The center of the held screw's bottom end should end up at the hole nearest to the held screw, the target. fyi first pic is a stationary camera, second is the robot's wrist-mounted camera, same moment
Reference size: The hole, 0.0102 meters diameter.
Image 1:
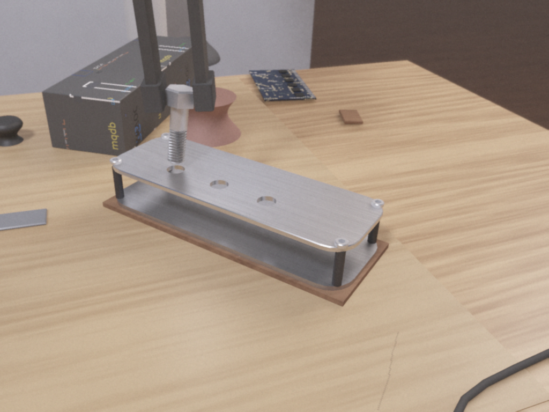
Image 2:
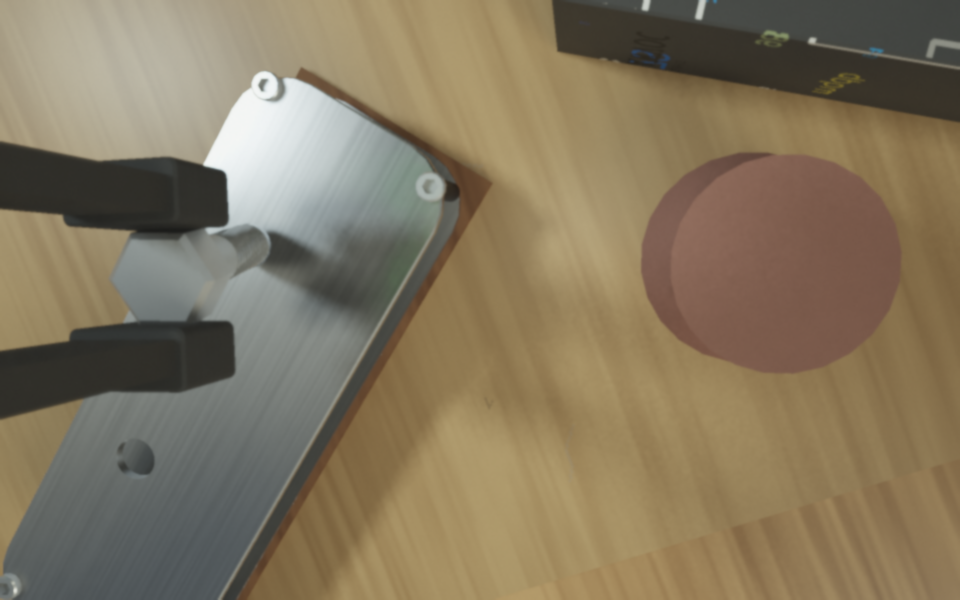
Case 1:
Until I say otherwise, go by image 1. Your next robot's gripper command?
Tilt the held screw's rear end 8° to the left and 5° nearer to the camera, pivoting on its tip. Shift the held screw 1.8 mm nearer to the camera. Then slide it straight in.
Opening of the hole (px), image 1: (175, 169)
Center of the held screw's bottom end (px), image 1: (175, 161)
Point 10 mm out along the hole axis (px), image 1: (174, 153)
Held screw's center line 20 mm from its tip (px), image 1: (178, 127)
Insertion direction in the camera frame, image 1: [-0.04, 0.86, 0.52]
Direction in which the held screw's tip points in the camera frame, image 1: [-0.15, 0.90, 0.41]
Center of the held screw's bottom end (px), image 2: (247, 245)
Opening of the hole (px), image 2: (249, 245)
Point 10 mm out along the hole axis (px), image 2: (228, 246)
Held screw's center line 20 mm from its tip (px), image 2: (211, 259)
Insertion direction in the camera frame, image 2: [0.14, -0.10, 0.99]
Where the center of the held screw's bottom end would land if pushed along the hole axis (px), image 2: (256, 244)
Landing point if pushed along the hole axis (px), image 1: (176, 167)
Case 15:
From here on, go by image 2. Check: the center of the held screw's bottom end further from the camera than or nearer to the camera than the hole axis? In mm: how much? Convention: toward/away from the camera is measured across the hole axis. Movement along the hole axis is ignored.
Nearer, 1.8 mm
